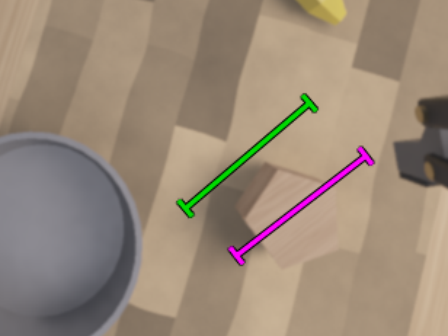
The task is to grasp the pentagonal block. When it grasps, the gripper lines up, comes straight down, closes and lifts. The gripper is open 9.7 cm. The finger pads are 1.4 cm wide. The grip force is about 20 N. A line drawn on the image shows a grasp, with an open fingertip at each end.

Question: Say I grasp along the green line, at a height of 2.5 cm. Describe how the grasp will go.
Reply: The fingers miss it, and close on air.
